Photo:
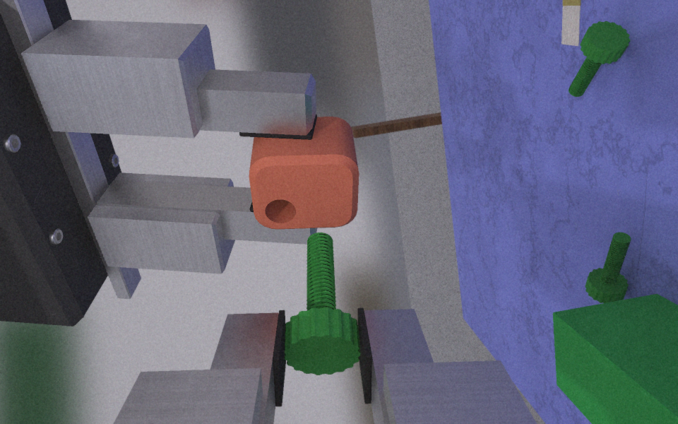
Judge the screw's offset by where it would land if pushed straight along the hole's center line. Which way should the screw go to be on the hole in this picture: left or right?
left
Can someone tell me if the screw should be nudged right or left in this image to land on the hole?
It should be nudged left.
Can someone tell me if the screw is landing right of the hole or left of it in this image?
It's landing right of it.
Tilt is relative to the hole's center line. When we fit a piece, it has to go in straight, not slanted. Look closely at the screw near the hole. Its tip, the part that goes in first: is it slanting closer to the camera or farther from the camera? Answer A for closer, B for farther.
A
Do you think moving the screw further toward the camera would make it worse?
No
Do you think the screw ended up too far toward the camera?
No
